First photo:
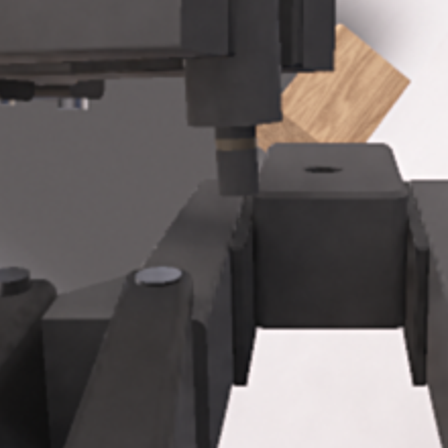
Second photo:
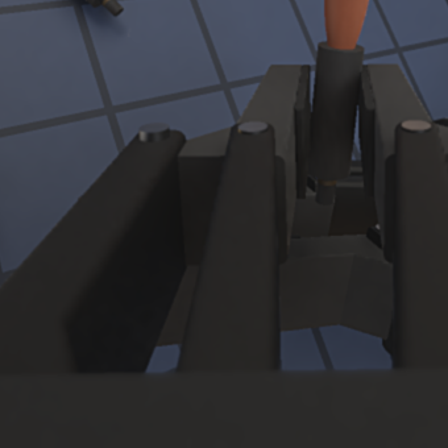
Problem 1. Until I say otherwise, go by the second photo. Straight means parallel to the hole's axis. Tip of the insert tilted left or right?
Right
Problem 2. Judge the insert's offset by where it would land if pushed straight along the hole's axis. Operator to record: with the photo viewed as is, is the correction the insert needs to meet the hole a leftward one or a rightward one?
Leftward
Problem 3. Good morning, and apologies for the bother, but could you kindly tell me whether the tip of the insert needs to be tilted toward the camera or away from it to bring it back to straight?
Toward
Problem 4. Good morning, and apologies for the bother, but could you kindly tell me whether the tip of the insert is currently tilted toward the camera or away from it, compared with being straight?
Away
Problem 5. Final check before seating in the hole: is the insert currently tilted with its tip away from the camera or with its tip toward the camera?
It is tilted with its tip 4.3° away from the camera.
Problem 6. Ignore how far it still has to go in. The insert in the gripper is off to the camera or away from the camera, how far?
Away from the camera, 4.9 mm.
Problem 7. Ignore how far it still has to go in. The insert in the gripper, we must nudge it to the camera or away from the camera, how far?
To the camera, 4.9 mm.
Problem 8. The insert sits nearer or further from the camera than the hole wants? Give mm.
Further, 4.9 mm.
